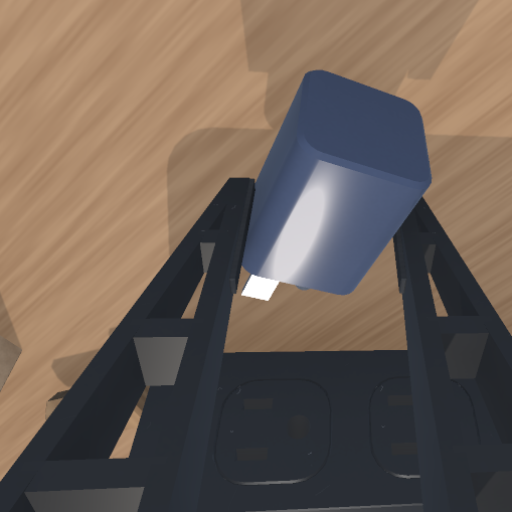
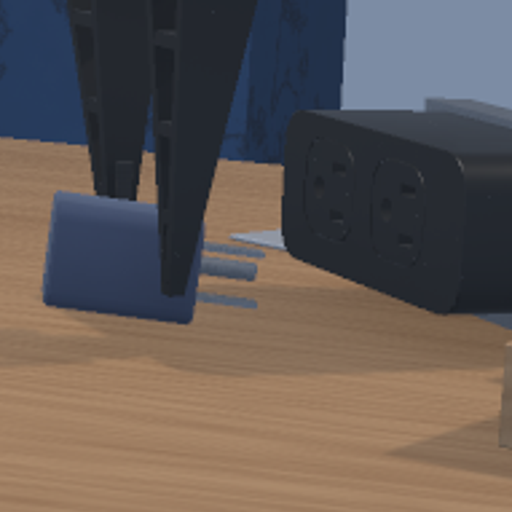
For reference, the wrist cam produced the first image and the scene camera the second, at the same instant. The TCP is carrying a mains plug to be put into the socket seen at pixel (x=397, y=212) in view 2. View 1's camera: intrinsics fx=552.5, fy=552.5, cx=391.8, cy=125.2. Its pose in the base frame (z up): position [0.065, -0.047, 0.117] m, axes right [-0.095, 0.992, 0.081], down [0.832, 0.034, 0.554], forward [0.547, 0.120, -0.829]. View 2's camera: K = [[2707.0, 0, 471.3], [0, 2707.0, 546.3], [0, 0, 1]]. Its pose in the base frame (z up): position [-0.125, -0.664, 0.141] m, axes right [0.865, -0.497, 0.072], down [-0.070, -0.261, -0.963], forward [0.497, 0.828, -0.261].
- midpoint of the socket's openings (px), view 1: (275, 427)
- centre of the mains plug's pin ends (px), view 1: (279, 277)
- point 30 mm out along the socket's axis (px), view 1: (272, 356)
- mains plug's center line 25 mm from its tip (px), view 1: (316, 212)
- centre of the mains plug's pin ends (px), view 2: (258, 276)
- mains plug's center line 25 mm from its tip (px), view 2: (159, 262)
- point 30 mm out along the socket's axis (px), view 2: (292, 213)
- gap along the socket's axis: 38.4 mm
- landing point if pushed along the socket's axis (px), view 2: (392, 273)
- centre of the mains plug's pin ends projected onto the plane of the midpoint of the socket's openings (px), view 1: (281, 370)
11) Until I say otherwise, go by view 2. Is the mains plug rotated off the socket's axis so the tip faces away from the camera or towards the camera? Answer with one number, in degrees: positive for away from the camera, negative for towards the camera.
-18.9
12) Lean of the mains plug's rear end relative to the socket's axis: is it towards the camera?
no
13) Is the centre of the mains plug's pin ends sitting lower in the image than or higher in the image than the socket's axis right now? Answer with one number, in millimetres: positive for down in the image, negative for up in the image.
15.4
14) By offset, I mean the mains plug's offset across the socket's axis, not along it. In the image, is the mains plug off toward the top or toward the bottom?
Bottom
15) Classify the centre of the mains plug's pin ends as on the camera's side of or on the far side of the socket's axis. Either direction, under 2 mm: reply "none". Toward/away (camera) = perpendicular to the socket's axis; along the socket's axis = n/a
far side
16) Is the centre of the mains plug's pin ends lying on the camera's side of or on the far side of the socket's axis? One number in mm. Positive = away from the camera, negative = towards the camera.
3.0
